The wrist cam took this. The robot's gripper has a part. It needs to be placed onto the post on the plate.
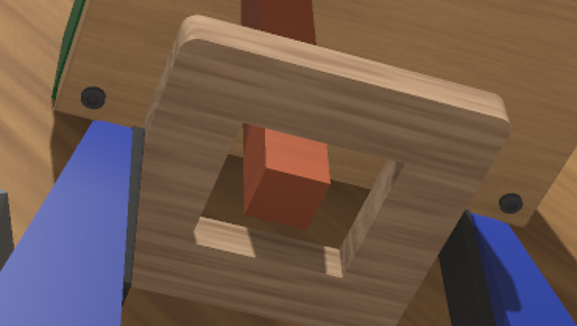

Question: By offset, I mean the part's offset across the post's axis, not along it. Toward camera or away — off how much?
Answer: 5 mm toward the camera.
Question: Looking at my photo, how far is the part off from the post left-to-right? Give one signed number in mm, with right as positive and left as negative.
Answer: +1 mm
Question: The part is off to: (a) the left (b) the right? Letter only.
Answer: b
